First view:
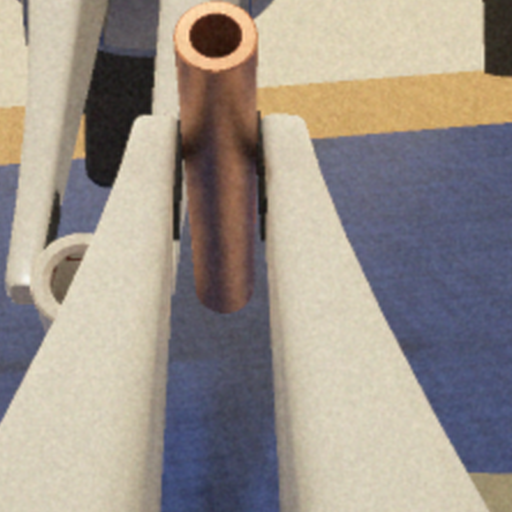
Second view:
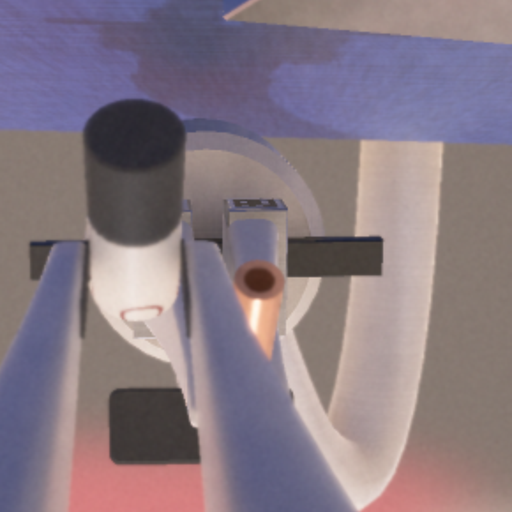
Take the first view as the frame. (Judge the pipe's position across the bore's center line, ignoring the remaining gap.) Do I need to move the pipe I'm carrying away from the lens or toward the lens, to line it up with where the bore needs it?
I need to move it away from the lens.
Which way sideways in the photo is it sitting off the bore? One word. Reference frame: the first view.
right
